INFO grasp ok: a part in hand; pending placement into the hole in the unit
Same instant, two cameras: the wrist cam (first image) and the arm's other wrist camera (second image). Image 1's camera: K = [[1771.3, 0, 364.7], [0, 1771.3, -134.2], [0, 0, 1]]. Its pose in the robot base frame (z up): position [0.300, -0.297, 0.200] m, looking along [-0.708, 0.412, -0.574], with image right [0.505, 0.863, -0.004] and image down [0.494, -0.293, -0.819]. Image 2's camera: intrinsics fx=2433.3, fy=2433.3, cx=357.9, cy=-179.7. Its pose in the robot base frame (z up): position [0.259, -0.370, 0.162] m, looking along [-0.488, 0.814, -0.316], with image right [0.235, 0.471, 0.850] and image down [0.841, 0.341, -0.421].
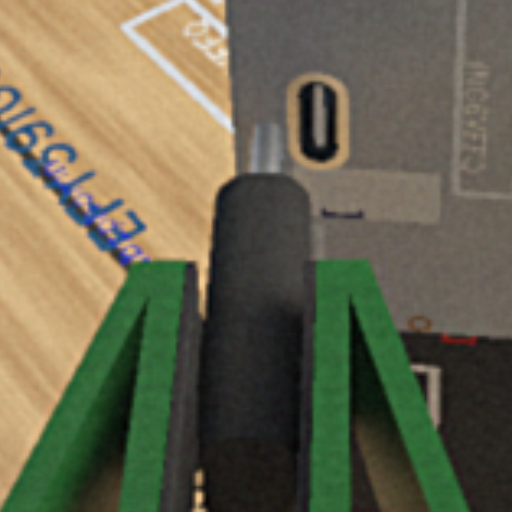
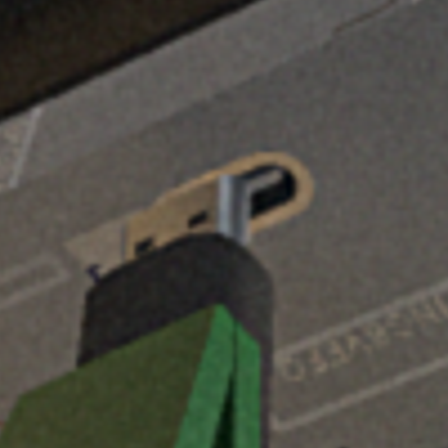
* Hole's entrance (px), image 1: (318,122)
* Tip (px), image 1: (267,159)
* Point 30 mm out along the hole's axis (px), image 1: (268,424)
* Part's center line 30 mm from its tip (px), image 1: (248,465)
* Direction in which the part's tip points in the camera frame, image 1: [0.00, -0.54, 0.84]
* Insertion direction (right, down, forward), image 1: [0.09, -0.57, 0.82]
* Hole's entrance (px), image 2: (231,202)
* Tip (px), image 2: (186,207)
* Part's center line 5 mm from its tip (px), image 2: (181,266)
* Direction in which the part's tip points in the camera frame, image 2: [0.00, -0.54, 0.84]
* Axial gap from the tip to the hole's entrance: 0.45 cm
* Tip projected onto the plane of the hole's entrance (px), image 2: (197,161)
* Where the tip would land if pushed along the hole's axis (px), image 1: (275,120)

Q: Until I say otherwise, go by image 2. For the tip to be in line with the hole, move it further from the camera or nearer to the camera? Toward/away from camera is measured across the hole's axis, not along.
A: Further

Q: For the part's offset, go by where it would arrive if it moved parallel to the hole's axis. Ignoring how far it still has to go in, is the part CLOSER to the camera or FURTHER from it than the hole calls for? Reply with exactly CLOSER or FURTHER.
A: CLOSER

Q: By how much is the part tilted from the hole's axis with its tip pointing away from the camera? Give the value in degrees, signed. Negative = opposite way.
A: -2

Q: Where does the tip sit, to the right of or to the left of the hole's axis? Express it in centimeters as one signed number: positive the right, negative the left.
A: -0.25
